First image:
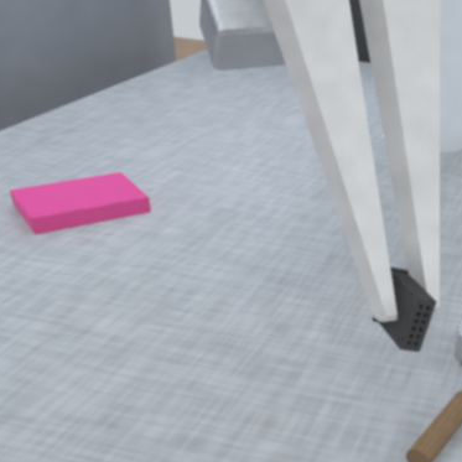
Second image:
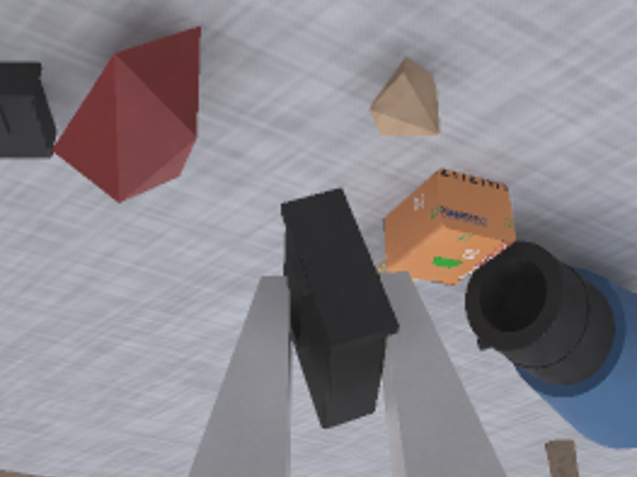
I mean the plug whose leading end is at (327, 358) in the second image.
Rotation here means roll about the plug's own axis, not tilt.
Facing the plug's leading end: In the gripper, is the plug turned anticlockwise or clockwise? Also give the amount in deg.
clockwise, 17°
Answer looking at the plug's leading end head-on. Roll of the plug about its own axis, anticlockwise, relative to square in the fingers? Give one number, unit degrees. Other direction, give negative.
-17
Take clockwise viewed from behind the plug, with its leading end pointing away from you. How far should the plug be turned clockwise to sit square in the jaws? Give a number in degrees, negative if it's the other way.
17
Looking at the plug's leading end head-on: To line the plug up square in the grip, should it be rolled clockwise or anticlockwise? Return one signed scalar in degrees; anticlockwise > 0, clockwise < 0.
17
